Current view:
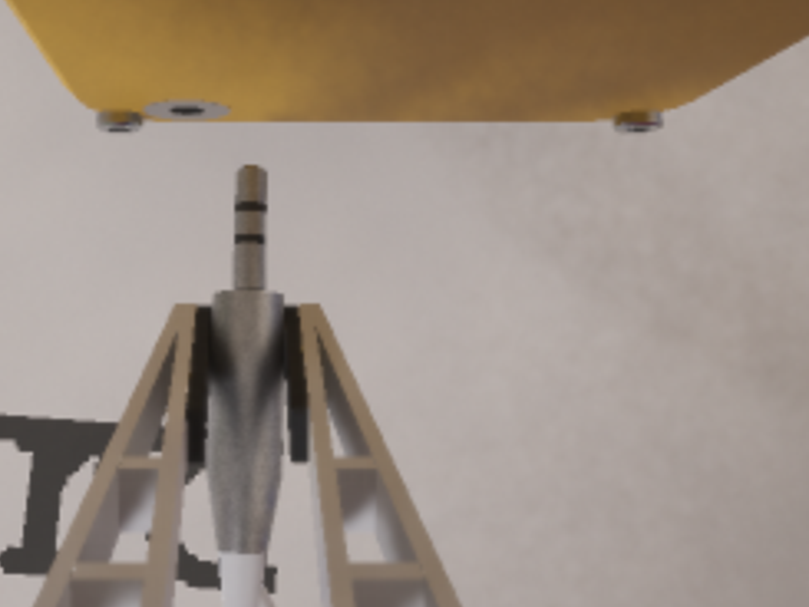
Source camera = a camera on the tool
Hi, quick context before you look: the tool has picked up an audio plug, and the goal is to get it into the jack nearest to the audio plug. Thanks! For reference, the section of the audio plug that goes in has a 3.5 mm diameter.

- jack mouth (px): (186, 110)
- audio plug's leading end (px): (251, 167)
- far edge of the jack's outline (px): (187, 114)
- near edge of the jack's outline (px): (186, 106)
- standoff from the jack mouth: 6.8 mm
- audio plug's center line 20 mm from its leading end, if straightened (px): (251, 353)
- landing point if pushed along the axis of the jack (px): (251, 109)

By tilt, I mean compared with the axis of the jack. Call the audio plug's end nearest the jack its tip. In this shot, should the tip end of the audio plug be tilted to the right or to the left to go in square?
It should be tilted to the left.

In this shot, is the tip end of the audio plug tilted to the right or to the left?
It's tilted to the right.
